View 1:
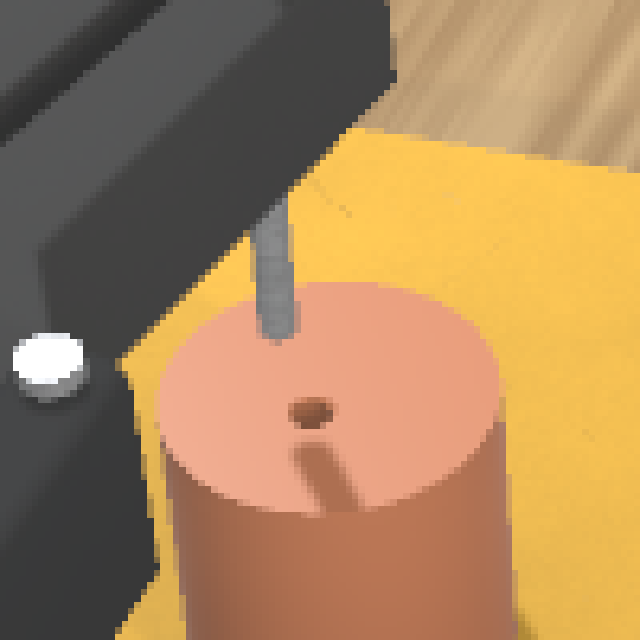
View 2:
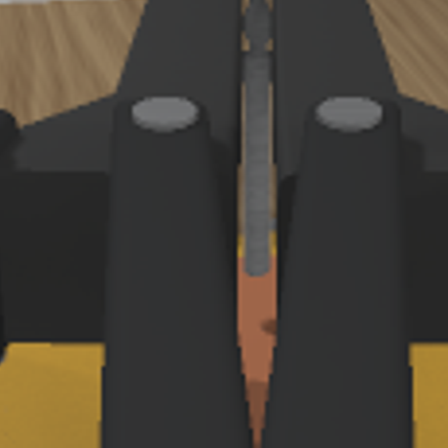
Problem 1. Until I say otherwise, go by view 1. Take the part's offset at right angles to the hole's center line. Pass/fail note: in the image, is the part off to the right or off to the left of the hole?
Off to the left
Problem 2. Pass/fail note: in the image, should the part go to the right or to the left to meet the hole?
To the right
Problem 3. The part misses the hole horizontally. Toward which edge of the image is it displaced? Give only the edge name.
left
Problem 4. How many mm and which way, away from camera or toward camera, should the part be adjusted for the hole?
1.5 mm toward the camera.
